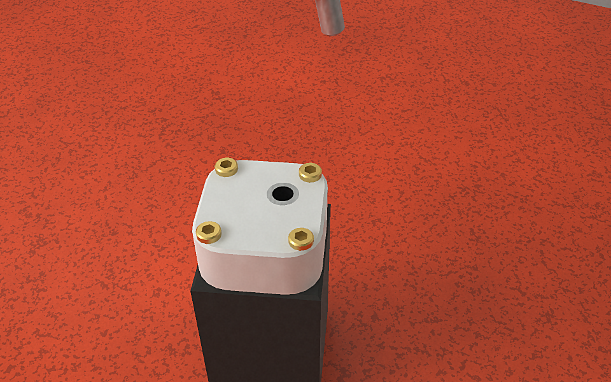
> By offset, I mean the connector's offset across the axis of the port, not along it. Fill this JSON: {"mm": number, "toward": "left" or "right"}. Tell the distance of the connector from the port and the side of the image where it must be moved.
{"mm": 13.3, "toward": "left"}
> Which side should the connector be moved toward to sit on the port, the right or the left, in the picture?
left
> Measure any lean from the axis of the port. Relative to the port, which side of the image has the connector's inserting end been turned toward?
Right
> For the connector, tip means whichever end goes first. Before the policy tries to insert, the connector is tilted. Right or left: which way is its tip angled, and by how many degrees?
Right, 11 degrees
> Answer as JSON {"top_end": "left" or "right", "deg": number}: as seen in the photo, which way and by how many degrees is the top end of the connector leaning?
{"top_end": "left", "deg": 11}
